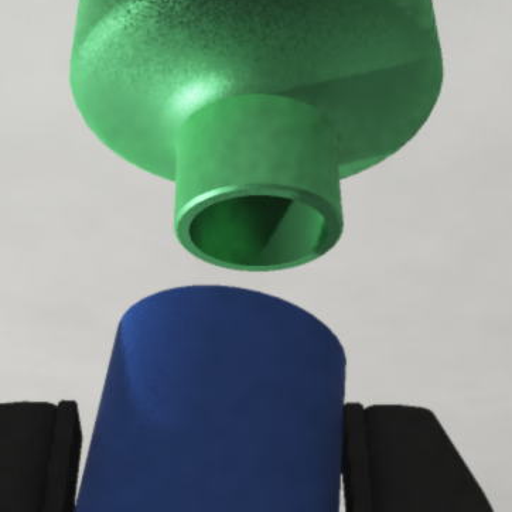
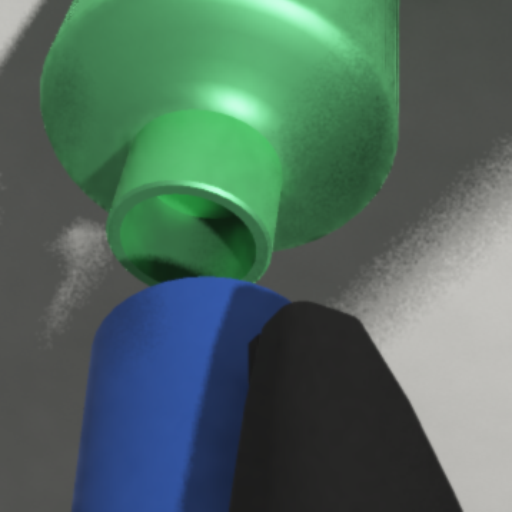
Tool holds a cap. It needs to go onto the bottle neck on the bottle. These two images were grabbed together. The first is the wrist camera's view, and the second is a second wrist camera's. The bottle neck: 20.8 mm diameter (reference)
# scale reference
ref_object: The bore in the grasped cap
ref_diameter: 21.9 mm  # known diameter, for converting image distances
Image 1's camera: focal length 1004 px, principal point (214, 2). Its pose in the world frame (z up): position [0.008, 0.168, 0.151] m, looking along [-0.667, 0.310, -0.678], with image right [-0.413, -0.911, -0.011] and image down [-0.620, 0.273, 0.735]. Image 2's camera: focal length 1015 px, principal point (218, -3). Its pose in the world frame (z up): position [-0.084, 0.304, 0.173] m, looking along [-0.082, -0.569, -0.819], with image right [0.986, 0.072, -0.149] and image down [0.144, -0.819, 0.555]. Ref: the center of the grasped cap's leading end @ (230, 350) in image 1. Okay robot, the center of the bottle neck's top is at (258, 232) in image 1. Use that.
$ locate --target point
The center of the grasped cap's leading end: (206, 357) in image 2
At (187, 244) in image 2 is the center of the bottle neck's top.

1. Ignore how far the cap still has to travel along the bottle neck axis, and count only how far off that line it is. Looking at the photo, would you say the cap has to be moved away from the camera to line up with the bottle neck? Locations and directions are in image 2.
Yes
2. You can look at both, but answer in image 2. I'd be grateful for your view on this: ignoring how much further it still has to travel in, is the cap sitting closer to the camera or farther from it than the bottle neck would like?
closer
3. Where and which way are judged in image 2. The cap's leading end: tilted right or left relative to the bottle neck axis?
Left
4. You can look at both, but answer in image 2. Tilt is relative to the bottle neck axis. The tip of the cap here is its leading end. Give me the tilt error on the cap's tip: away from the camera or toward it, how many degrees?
Away from the camera, 5°
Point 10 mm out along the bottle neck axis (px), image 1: (260, 309)
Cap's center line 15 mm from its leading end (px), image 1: (210, 490)
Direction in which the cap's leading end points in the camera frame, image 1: [0.14, -0.65, 0.75]
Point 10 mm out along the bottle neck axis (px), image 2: (172, 310)
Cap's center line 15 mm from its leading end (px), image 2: (206, 485)
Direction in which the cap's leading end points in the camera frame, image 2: [-0.01, -0.51, 0.86]
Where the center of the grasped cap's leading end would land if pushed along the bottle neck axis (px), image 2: (228, 242)
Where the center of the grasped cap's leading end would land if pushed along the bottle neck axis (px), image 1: (230, 215)
